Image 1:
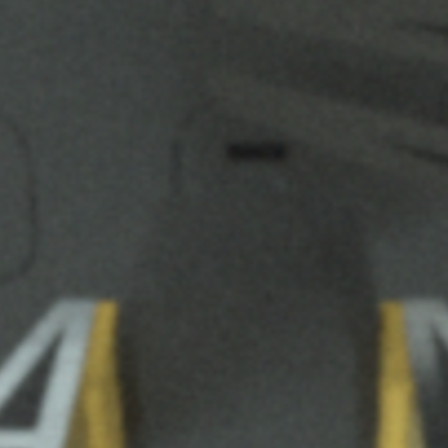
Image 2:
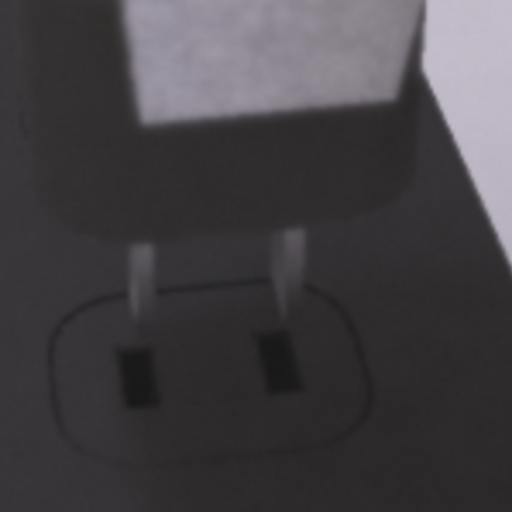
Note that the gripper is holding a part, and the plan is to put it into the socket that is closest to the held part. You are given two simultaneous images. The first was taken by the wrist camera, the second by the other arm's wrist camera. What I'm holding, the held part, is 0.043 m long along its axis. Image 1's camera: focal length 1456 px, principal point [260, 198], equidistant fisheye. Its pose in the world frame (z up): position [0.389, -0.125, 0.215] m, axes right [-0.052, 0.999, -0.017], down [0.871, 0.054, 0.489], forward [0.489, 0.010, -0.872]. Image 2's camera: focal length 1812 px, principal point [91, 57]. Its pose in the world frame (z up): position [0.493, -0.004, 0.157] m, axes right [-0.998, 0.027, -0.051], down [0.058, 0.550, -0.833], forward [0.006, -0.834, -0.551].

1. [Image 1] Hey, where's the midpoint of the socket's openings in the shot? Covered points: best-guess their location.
[257, 194]
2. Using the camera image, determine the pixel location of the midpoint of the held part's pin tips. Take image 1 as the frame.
[257, 215]
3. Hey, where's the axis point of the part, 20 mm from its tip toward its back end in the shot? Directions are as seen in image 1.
[253, 299]
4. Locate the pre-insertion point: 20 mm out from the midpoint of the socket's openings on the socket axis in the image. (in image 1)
[254, 273]
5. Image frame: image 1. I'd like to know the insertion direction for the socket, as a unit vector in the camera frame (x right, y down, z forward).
[0.02, -0.49, 0.87]
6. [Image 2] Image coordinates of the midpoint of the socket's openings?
[207, 368]
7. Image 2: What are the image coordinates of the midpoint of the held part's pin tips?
[215, 307]
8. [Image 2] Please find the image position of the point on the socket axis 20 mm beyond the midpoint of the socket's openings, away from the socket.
[203, 191]
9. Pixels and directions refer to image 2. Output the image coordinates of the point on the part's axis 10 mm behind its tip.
[213, 218]
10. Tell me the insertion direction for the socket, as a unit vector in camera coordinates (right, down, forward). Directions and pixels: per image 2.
[0.05, 0.83, 0.55]
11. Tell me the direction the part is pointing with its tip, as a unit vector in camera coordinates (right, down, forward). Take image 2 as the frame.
[0.05, 0.83, 0.55]
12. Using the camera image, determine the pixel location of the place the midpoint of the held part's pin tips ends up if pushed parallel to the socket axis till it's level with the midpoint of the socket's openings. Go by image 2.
[216, 367]
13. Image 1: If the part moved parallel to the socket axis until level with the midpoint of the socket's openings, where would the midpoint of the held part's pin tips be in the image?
[258, 190]
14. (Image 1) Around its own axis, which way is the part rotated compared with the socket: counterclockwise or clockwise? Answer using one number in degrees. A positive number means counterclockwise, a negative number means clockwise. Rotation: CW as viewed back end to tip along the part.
0
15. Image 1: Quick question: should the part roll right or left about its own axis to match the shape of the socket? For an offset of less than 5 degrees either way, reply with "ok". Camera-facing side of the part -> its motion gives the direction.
ok
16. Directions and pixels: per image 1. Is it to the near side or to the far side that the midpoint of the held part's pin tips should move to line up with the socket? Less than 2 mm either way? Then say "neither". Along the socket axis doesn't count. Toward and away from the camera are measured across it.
neither
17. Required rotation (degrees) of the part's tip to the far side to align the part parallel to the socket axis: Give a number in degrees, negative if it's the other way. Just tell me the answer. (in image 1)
0
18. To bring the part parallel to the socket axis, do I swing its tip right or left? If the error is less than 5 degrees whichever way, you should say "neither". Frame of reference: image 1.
neither
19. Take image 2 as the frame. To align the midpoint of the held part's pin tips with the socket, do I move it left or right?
Left
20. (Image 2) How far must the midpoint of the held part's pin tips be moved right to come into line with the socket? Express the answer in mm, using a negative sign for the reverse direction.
-0.8
